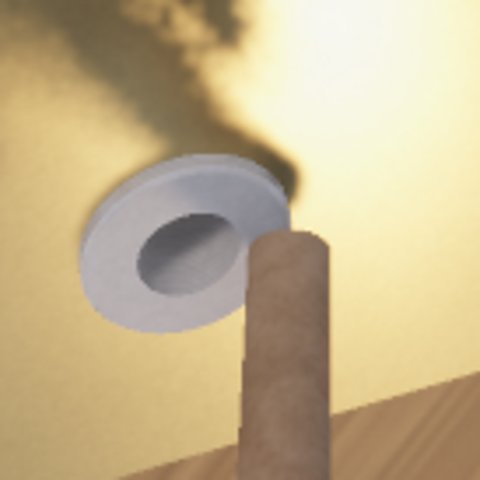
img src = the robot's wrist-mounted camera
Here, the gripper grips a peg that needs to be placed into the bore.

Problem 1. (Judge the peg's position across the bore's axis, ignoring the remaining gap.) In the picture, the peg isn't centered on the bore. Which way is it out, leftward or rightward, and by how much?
Rightward, 7.4 mm

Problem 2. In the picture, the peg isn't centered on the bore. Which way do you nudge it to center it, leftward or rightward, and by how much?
Leftward, 7.4 mm

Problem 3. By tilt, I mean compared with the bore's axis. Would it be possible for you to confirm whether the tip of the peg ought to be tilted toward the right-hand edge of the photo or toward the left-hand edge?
It ought to be tilted toward the left-hand edge.

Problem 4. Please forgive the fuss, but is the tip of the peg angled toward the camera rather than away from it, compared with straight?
Yes
